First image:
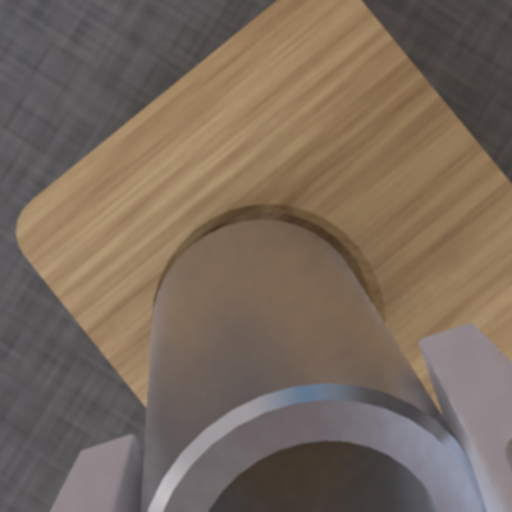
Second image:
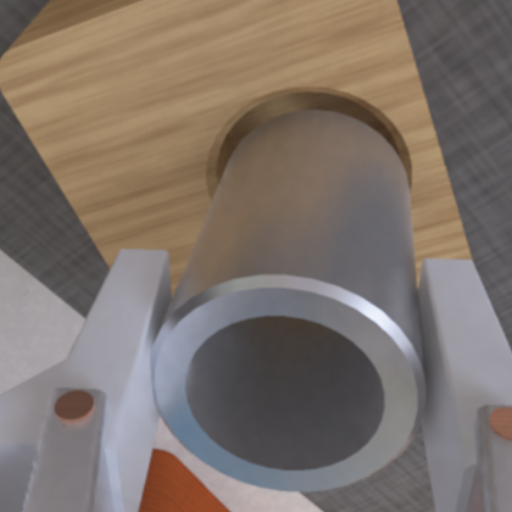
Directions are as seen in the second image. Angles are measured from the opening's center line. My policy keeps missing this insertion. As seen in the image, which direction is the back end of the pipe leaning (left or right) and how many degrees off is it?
Left, 4 degrees
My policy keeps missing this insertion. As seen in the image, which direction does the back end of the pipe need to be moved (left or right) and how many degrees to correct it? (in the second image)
Right, 4 degrees
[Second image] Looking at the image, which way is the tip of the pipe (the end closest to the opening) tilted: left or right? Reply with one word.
right
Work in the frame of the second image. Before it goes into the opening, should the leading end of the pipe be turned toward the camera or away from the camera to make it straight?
toward
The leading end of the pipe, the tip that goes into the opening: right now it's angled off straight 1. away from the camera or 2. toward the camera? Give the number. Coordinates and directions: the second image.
1
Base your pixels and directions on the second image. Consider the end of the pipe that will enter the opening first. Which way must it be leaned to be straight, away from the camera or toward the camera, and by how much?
Toward the camera, 6°
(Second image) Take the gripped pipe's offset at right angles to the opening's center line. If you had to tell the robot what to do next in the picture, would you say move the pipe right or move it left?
I'd say move it left.
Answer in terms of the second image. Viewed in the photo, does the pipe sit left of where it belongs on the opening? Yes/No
No
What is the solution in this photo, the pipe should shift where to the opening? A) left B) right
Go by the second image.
A
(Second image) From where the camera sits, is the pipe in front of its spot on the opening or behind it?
behind
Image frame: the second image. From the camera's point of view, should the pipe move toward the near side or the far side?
Toward the near side.
